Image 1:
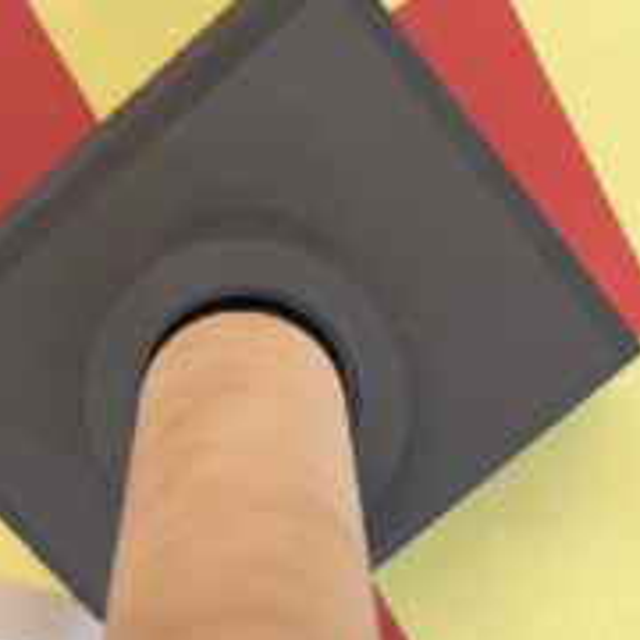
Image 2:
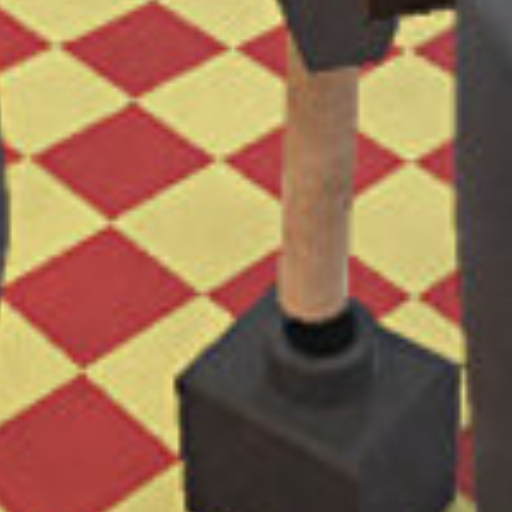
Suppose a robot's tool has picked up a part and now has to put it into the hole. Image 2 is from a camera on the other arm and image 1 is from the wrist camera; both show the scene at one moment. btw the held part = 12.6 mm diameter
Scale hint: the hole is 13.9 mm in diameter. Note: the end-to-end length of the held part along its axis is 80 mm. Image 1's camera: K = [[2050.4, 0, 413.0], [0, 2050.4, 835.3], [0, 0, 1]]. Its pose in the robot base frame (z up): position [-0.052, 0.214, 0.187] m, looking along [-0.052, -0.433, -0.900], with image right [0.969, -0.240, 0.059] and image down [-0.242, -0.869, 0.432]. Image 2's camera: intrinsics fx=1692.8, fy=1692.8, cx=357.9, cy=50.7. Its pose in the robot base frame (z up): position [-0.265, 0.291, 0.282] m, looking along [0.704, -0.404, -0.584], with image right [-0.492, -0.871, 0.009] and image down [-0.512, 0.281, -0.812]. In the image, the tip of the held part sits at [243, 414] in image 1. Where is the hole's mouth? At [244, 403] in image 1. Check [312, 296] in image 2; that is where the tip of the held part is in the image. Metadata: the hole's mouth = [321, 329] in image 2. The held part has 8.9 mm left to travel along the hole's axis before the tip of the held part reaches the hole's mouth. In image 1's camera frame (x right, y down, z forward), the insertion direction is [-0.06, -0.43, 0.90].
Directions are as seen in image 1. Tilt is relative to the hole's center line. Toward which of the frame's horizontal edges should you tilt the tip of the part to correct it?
Toward the bottom edge

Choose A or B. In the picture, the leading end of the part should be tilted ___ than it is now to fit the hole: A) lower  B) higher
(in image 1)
A
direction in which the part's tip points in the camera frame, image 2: [-0.05, 0.82, 0.56]
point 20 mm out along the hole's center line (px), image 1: [239, 488]
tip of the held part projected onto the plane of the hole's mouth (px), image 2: [313, 330]
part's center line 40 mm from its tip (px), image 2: [320, 124]

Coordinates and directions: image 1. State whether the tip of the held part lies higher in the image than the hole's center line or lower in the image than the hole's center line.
higher
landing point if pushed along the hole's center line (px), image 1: [245, 380]
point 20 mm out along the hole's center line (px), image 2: [320, 250]
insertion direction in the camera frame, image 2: [-0.01, 0.81, 0.58]

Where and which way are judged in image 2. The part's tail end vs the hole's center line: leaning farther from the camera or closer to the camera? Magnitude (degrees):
farther, 1 deg

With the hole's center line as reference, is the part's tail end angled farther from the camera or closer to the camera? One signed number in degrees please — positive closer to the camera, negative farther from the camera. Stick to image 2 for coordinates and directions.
-1
